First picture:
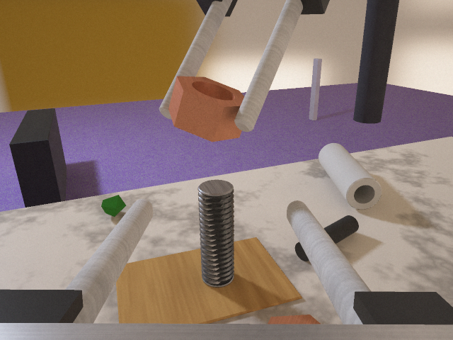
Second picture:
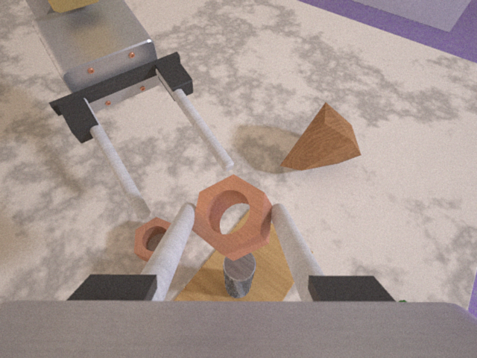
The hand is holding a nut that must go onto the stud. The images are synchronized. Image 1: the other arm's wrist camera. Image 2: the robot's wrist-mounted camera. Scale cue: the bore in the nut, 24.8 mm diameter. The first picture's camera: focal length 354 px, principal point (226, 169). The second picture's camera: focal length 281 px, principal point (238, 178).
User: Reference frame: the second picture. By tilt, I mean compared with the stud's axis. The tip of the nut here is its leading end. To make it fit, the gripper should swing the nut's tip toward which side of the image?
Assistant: Left

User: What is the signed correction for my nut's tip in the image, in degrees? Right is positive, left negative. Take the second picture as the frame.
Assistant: -19°

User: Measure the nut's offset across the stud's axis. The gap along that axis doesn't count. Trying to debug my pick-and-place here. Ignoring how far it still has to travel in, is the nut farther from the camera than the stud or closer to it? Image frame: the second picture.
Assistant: Farther

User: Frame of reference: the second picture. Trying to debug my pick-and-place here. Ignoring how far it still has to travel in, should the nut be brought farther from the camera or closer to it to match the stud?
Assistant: Closer

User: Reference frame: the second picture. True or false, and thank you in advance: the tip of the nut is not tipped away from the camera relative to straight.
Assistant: False

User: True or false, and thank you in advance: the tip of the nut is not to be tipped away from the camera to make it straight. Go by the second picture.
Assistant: True
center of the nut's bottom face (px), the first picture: (203, 123)
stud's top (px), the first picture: (215, 186)
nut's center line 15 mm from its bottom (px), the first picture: (210, 99)
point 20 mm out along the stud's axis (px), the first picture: (215, 157)
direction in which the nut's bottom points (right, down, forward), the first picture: [-0.31, 0.83, 0.47]
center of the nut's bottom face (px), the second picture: (239, 222)
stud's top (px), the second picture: (239, 263)
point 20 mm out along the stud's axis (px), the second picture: (240, 255)
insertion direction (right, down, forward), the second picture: [-0.02, 0.52, 0.85]
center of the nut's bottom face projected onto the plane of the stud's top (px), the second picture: (237, 246)
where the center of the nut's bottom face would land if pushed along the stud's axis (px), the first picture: (206, 193)
